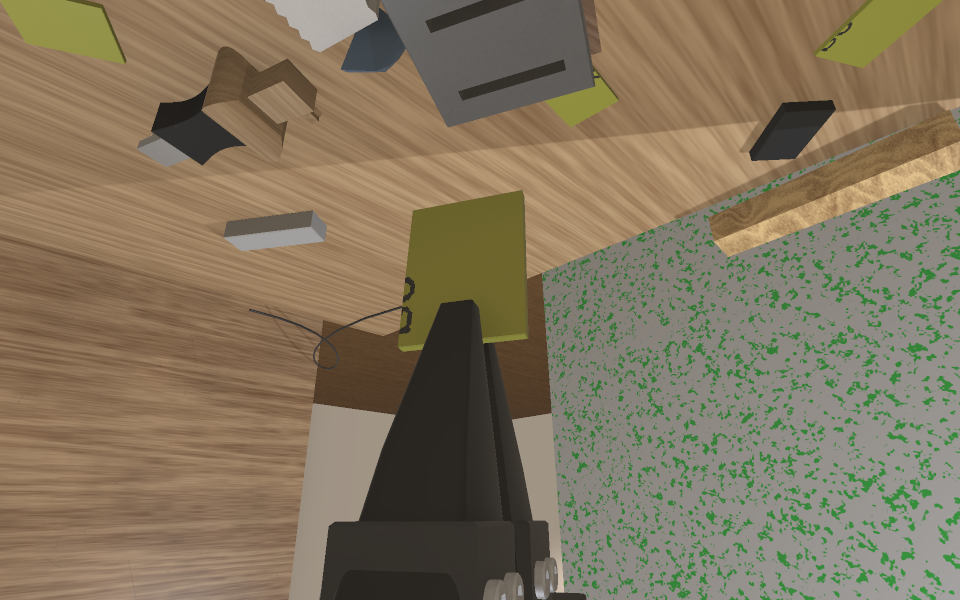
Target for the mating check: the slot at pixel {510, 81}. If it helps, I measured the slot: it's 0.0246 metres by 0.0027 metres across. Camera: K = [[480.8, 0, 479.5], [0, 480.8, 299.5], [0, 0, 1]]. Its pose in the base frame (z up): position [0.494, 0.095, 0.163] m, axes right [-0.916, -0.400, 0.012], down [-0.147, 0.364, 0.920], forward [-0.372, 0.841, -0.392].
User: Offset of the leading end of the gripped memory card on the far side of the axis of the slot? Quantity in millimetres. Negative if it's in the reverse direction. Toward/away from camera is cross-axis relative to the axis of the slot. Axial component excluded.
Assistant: 7
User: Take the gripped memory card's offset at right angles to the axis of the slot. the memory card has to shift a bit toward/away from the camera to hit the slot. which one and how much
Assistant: toward, 7 mm
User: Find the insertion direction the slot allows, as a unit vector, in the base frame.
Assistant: [-0.07, 0.07, -1.00]
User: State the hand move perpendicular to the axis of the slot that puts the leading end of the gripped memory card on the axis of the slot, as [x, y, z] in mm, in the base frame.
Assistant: [-5.3, -10.2, -0.4]
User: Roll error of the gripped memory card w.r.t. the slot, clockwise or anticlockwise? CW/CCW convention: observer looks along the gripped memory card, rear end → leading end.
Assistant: clockwise
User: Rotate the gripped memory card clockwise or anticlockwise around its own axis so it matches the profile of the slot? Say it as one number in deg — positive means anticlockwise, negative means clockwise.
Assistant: 3
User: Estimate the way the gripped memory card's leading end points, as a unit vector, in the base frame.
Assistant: [-0.07, 0.07, -1.00]
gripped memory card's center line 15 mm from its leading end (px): [464, 263]
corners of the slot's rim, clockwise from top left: [457, 91], [563, 59], [566, 70], [462, 100]
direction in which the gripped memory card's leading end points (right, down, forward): [0.02, -0.88, 0.48]
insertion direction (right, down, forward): [0.02, -0.88, 0.48]
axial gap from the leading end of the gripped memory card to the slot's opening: 29 mm
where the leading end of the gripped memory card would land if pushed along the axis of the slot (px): [471, 106]
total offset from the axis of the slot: 11 mm
